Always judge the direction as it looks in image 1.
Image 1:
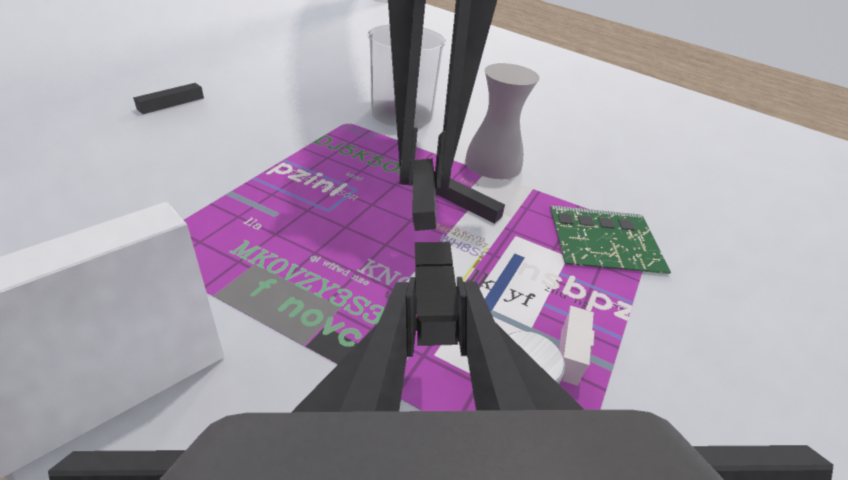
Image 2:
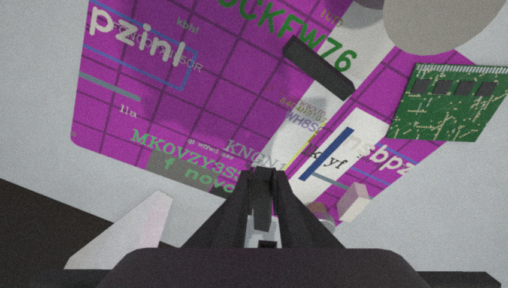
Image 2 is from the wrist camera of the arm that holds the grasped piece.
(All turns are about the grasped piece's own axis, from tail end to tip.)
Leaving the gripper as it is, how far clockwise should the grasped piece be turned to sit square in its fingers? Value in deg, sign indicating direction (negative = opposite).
13.0

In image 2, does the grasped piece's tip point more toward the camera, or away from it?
away

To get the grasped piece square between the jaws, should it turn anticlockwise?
no
